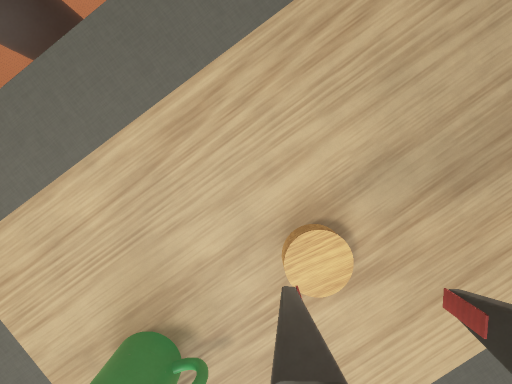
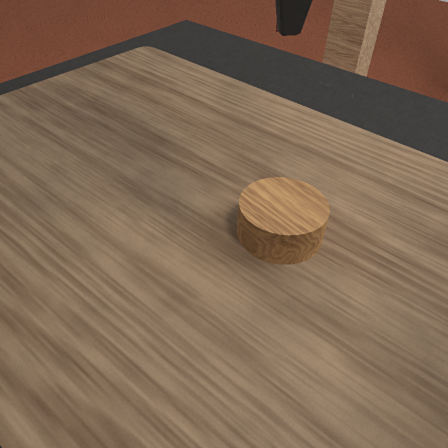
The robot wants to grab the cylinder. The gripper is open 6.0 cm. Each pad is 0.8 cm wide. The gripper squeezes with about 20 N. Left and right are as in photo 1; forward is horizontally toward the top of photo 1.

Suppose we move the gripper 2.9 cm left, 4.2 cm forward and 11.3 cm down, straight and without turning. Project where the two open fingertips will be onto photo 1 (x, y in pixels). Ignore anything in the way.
(243, 182) and (318, 183)

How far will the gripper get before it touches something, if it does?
All the way
